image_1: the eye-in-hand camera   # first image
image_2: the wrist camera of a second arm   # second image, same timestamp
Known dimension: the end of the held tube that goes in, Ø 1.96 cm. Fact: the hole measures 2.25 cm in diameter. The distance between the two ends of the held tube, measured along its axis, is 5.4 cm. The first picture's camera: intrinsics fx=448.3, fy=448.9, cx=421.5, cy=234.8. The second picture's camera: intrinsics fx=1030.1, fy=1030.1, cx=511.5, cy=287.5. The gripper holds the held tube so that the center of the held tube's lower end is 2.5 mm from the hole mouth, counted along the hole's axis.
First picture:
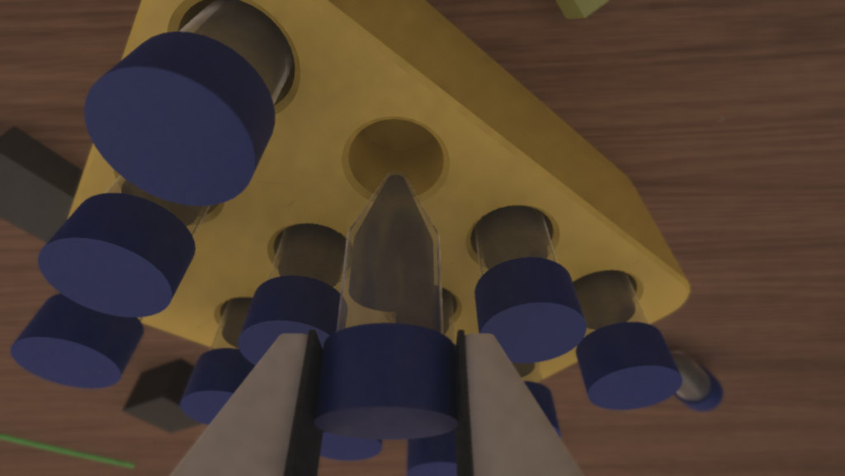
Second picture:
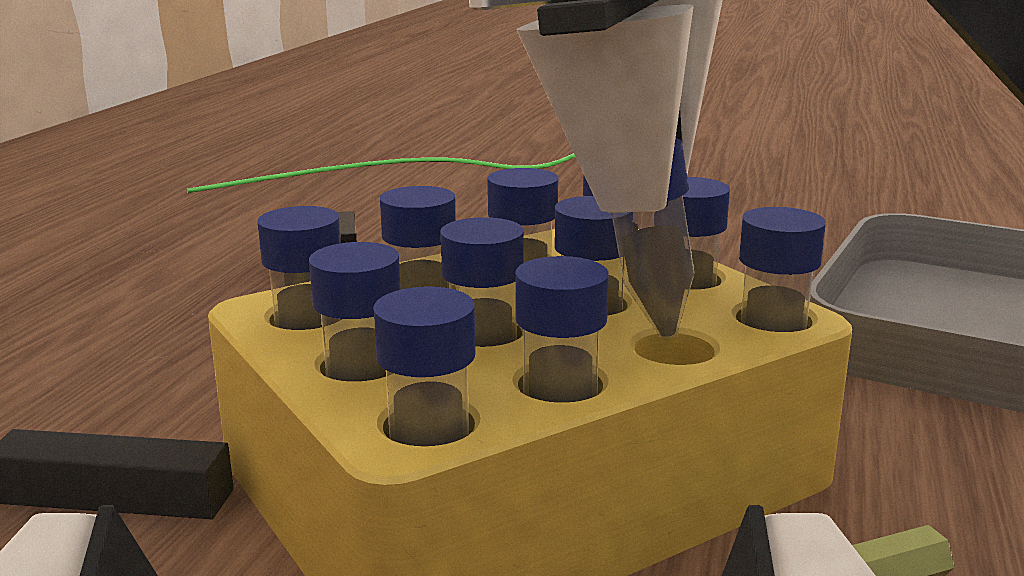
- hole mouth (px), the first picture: (395,165)
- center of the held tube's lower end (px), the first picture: (396,178)
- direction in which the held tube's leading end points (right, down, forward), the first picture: [0.00, -0.82, 0.57]
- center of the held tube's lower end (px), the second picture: (668,336)
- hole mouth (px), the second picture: (674,345)
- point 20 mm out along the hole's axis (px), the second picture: (678,279)
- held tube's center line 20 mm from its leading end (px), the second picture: (657,269)
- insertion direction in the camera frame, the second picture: [0.00, 0.93, 0.37]
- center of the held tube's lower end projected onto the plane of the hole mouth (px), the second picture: (668,344)
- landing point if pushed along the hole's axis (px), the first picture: (396,171)
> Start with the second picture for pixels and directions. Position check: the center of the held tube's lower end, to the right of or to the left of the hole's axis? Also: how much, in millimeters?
1.8 mm left
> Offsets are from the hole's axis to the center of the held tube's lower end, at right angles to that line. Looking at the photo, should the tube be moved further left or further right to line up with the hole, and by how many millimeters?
Further right, 1.8 mm
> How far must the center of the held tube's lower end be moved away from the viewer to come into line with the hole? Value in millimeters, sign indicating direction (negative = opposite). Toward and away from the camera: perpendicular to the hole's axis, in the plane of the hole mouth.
-0.3
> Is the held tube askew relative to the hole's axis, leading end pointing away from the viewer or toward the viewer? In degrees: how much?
2° toward
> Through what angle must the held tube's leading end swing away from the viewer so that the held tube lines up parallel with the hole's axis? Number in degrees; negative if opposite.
2
